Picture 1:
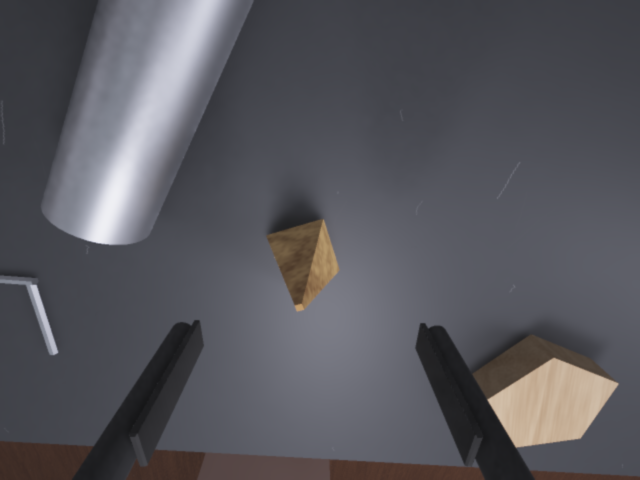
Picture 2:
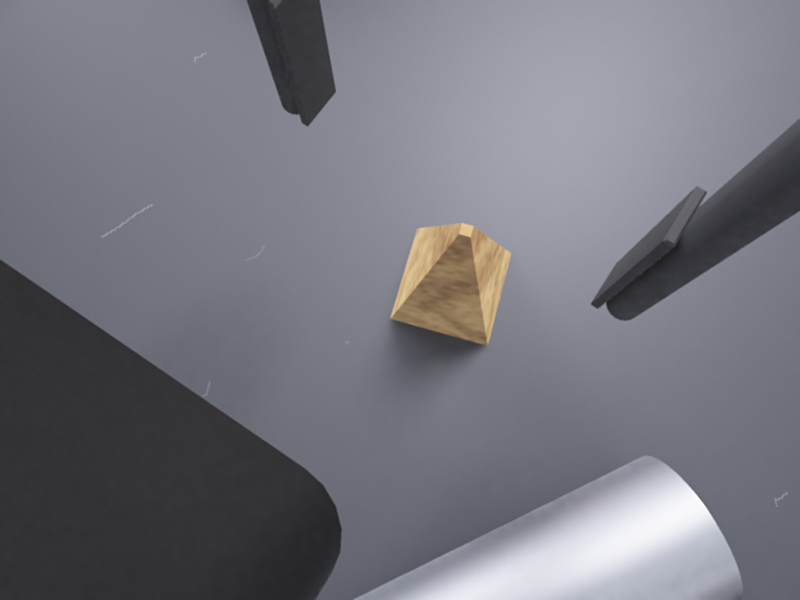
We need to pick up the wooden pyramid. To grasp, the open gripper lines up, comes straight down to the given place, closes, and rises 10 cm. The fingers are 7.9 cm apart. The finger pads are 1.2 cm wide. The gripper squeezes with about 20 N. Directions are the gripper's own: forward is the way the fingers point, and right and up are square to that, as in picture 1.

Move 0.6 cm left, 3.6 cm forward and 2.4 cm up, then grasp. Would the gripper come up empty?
Yes

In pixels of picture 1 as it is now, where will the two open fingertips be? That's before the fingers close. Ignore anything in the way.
[210, 233] and [387, 236]

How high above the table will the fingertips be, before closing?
2.9 cm

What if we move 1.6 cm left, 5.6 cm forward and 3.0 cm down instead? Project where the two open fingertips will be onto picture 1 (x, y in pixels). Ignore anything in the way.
[215, 307] and [351, 309]

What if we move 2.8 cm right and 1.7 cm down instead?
[279, 367] and [480, 369]
